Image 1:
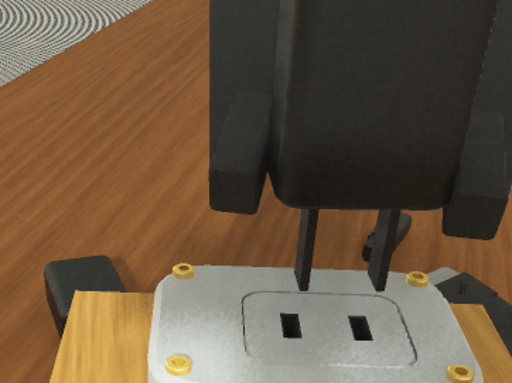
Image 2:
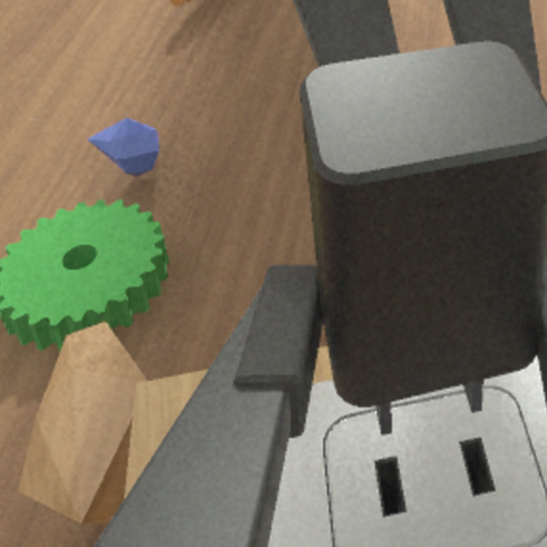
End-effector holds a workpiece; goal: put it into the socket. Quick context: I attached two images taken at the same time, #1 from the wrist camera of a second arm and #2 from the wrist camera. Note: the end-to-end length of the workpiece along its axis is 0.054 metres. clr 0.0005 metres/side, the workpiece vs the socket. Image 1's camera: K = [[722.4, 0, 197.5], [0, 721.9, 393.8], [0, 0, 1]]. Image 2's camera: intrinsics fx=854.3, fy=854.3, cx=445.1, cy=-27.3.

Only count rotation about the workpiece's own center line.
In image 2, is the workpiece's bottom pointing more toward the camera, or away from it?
away
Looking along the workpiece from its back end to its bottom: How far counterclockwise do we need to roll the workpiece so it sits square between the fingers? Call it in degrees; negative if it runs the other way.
-14
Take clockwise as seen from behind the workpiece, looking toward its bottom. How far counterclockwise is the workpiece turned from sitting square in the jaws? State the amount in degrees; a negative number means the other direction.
14
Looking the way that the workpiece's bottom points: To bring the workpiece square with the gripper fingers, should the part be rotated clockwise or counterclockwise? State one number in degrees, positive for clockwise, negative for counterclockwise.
14
